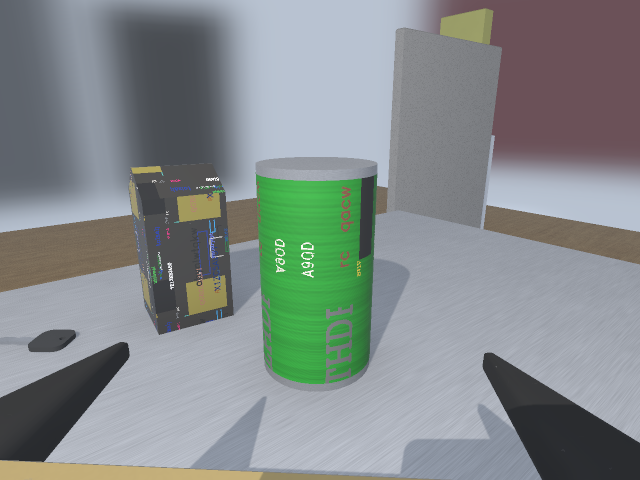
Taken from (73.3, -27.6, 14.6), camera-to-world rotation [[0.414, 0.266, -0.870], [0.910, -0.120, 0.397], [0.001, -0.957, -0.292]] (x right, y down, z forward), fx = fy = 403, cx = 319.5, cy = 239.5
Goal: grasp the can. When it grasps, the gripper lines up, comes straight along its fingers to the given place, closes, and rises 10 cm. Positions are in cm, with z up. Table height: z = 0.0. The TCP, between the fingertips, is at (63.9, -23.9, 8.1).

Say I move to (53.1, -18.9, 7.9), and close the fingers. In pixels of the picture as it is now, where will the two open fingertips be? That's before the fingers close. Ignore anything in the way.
(224, 238) and (402, 241)

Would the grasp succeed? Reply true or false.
true

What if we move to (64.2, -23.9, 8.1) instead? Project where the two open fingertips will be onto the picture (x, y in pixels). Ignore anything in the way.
(129, 353) and (489, 364)

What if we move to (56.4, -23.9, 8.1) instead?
(129, 266) and (353, 270)
